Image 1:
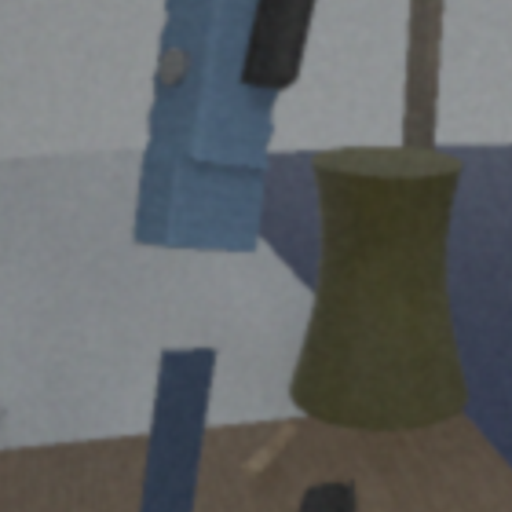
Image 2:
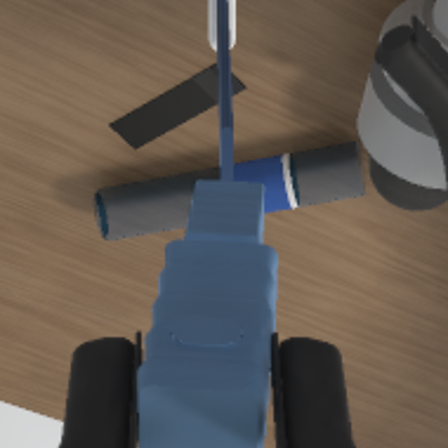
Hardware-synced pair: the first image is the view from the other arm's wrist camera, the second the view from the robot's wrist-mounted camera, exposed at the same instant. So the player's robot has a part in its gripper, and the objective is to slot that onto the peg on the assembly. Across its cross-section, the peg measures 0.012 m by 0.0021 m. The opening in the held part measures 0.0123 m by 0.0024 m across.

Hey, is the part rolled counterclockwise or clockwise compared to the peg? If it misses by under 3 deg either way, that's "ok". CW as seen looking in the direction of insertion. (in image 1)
ok
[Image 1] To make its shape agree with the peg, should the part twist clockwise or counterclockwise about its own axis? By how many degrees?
Counterclockwise, 0.8 deg
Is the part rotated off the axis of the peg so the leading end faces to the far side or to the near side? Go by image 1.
Near side
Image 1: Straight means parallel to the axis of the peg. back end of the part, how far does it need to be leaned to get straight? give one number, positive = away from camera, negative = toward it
-4.4°
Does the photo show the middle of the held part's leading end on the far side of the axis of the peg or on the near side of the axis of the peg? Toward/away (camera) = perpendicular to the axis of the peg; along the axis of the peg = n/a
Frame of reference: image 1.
Near side
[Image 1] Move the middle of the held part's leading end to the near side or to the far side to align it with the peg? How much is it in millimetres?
Far side, 1.8 mm
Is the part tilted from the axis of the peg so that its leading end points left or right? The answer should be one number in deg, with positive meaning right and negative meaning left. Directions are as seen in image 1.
3.8
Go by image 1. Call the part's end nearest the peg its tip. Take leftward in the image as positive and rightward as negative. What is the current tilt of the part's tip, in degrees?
-3.8°
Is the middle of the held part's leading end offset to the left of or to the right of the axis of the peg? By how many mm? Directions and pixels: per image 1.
Left, 2.0 mm
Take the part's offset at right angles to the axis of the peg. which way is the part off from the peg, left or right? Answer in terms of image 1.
left
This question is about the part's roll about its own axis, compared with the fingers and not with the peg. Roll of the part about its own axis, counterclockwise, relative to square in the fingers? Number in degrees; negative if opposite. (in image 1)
0.0
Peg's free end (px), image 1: [190, 350]
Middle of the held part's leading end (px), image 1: [195, 247]
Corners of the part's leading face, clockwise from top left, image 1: [130, 242], [220, 247], [257, 253], [167, 248]
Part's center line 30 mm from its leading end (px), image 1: [218, 68]
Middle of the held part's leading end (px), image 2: [229, 239]
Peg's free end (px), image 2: [227, 162]
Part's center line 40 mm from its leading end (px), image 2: [201, 421]
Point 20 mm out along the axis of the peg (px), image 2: [229, 232]
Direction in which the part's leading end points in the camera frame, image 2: [0.11, -0.54, 0.84]
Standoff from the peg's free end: 17.6 mm
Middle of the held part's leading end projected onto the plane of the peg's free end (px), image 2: [227, 177]
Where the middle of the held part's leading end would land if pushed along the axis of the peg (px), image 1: [178, 350]
